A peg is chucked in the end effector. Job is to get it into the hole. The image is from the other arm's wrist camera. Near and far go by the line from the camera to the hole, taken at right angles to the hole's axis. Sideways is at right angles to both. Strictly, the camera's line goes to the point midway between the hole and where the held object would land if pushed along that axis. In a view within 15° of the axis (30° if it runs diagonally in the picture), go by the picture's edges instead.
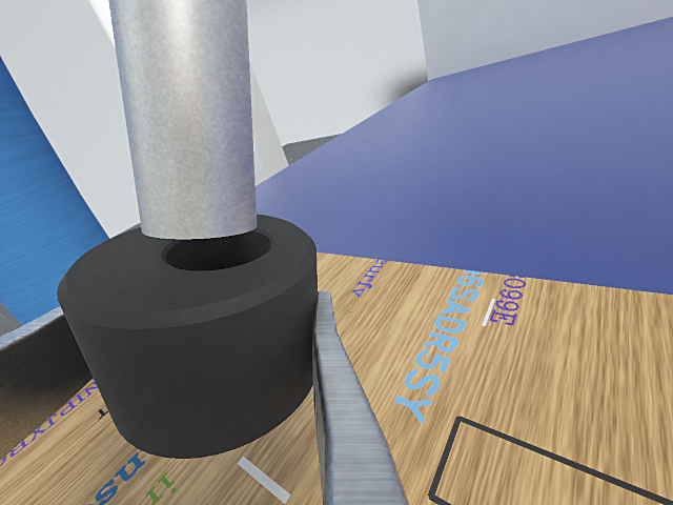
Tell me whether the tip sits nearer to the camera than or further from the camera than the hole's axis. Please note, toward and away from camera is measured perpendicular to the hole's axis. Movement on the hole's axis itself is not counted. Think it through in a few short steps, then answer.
Tip at (203, 227), hole at (220, 245)
Gap along the axis ≈ 9.7 mm
Pushed straight in, it lands at (210, 263)
Its miss has a component of 16.5 px nearer to the camera
Scale that way ≈ 1.54 px/mm
Offset = 16.5 / 1.54 = 10.7 mm
Answer: nearer
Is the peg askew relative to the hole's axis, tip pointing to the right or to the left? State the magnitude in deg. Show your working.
Tip at (203, 227)
30 mm back along its center line: (190, 87)
If it were straight, that would be at (174, 84)
The difference has a component of 14.4 px to the right
At about 5.35 px/mm, that's 14.4 / 5.35 = 2.7 mm
Its rear end leans asin(2.7 / 30) = 5° that way, so its tip points to the left
Answer: 5° left
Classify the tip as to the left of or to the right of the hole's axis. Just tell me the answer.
left
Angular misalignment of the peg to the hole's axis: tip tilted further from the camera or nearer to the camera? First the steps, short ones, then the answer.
If it were straight, the peg would be seen about 70° from end-on
It's seen about 79° from end-on
Its rear end leans 79 - 70 = 9° further from the camera, so its tip points nearer to the camera
Answer: nearer
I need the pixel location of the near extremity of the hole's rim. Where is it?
(225, 267)
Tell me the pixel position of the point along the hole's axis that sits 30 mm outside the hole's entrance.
(200, 131)
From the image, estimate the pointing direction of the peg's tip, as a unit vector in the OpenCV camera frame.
[-0.02, 0.96, 0.27]
